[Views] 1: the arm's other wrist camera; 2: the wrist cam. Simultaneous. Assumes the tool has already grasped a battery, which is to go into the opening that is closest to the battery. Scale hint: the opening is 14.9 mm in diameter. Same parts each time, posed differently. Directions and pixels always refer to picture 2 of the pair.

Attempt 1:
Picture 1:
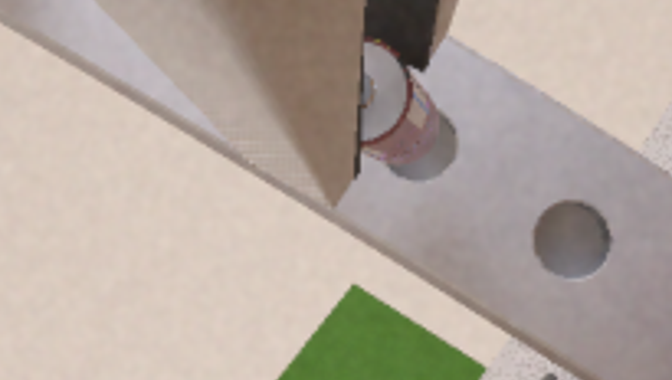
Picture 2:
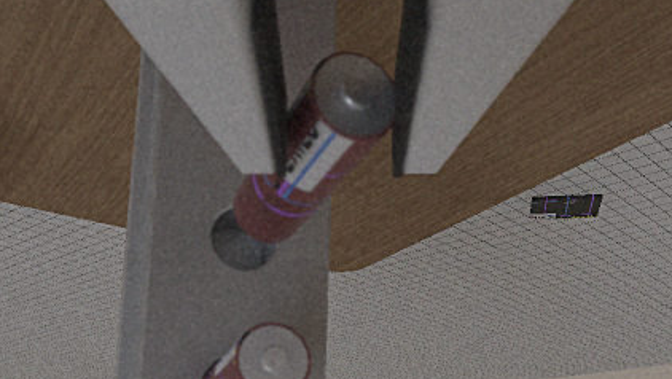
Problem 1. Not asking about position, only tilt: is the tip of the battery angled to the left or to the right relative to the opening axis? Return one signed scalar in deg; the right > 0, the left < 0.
-1.9
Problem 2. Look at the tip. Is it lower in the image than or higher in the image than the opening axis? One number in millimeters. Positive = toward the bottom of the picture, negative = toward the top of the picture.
2.3
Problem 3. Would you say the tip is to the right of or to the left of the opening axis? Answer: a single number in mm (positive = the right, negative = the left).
-0.2

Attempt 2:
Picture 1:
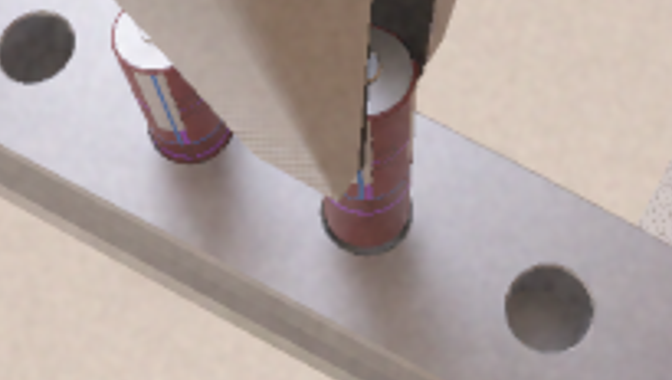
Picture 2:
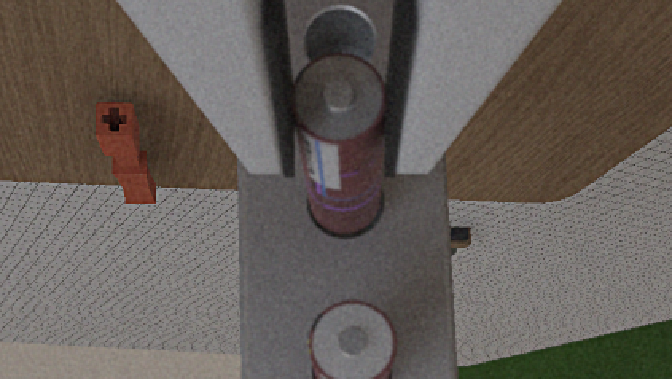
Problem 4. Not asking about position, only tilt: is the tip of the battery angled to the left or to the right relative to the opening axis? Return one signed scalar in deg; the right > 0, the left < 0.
0.8
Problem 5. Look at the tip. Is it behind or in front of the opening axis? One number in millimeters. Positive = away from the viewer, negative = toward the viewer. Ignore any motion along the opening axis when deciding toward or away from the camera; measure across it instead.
-0.1
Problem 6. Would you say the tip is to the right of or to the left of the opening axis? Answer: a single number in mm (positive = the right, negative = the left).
-0.2

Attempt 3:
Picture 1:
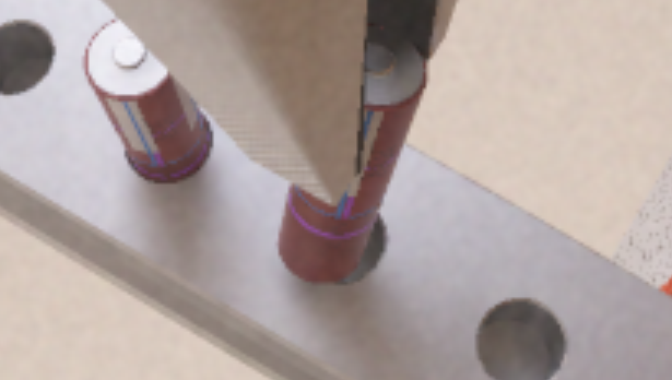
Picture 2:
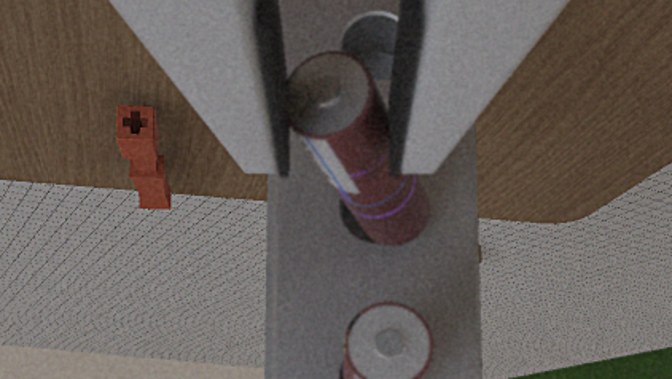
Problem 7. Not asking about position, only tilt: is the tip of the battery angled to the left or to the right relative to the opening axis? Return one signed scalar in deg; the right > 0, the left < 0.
15.5
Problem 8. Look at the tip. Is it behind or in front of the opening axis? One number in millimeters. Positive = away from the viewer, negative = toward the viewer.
-1.4
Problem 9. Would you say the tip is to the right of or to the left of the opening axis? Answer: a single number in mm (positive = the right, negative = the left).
3.7
